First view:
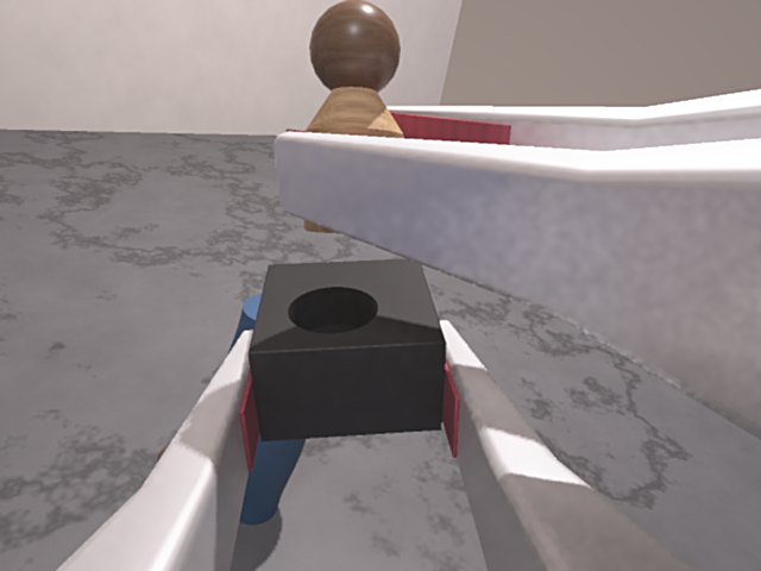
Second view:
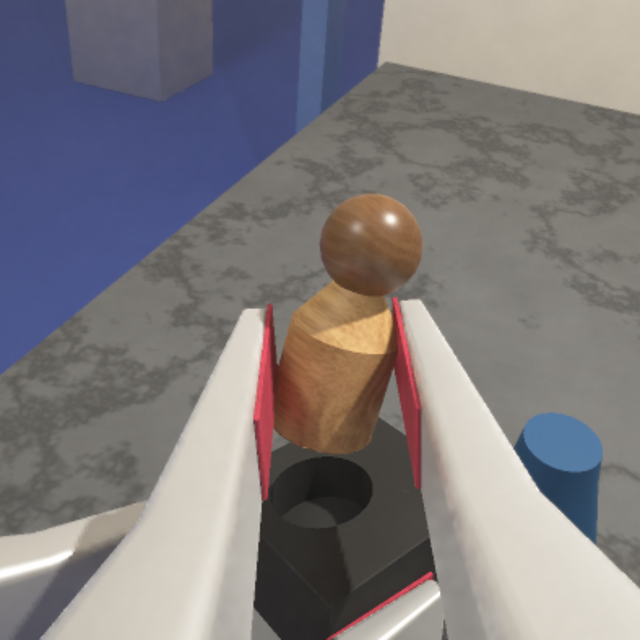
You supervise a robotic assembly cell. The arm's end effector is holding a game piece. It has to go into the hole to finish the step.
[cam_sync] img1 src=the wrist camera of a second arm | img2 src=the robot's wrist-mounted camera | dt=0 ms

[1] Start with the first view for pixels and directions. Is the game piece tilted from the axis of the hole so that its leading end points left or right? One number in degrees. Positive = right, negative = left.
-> -3

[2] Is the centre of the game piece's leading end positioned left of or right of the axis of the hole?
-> right

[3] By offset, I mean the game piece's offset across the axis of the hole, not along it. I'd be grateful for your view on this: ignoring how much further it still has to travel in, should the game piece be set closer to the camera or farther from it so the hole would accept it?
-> farther

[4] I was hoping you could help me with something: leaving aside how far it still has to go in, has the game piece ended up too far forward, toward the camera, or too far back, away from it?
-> forward

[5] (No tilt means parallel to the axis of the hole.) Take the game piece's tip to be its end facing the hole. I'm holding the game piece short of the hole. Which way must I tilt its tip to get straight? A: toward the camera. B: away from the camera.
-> B

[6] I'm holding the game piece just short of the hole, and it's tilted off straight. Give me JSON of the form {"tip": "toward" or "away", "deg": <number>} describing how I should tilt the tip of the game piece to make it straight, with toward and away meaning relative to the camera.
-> {"tip": "away", "deg": 20}

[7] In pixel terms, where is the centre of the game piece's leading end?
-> (352, 231)

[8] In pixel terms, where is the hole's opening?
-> (333, 308)

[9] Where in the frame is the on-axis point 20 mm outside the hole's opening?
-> (328, 219)

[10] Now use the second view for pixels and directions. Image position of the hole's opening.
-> (321, 490)

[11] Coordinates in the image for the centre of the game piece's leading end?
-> (318, 426)

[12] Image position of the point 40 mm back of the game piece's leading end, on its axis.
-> (384, 201)

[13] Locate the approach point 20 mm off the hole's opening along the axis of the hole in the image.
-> (316, 400)

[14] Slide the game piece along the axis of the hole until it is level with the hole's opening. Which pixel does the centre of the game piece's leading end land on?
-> (323, 511)

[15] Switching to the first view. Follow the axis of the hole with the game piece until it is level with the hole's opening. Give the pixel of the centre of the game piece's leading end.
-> (355, 314)
